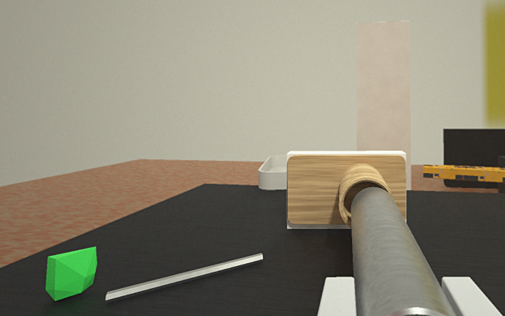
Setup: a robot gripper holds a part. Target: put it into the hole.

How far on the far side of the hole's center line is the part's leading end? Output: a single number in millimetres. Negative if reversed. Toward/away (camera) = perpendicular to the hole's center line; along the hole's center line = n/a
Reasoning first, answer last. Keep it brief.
Leading end at (373, 209), hole at (366, 205)
Gap along the axis ≈ 1.7 mm
Pushed straight in, it lands at (373, 208)
Its miss has a component of 5.0 px further from the camera
Scale that way ≈ 1.52 px/mm
Offset = 5.0 / 1.52 = 3.3 mm
Answer: 3.3
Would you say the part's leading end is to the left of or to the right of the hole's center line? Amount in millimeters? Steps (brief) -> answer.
Leading end at (373, 209), hole at (366, 205)
Gap along the axis ≈ 1.7 mm
Pushed straight in, it lands at (373, 208)
Its miss has a component of 5.3 px to the right
Scale that way ≈ 1.51 px/mm
Offset = 5.3 / 1.51 = 3.5 mm
Answer: Right, 3.5 mm
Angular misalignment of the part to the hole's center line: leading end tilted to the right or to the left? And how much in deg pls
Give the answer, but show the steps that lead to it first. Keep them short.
Leading end at (373, 209)
50 mm back along its center line: (383, 247)
If it were straight, that would be at (385, 247)
The difference has a component of 1.2 px to the left
At about 2.12 px/mm, that's 1.2 / 2.12 = 0.6 mm
Its back end leans asin(0.6 / 50) = 1° that way, so its leading end points to the right
Answer: Right, 1°
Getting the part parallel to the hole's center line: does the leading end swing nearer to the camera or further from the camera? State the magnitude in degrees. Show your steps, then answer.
If it were straight, the part would be seen about 20° from end-on
It's seen about 20° from end-on
Its back end leans 20 - 20 = 0°
Answer: 0°
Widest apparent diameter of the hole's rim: 47 px
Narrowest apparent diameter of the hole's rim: 46 px
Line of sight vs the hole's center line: 19°
